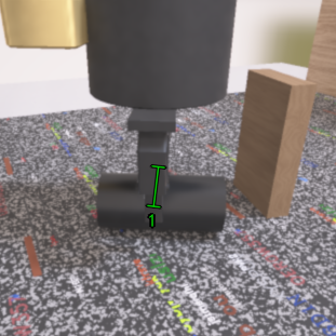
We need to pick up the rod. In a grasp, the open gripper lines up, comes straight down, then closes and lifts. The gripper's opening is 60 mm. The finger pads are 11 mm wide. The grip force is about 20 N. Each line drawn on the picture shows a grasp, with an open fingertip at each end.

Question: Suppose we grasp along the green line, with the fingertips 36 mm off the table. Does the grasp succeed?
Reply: No.
